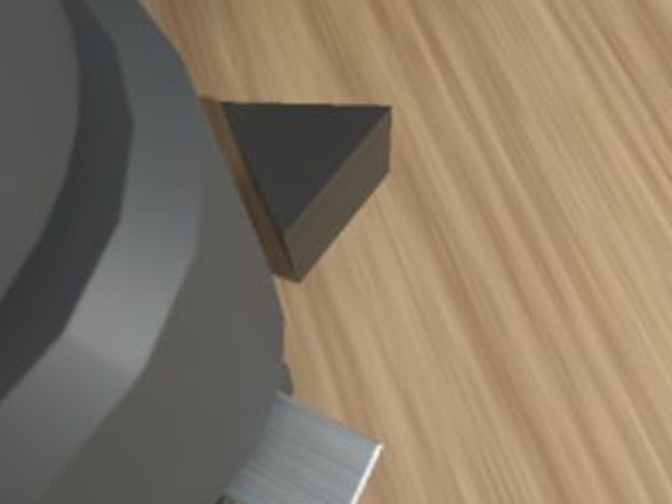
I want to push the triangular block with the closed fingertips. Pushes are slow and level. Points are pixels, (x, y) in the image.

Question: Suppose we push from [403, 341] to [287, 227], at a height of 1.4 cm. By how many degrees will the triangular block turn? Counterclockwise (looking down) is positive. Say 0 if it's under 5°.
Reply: -77
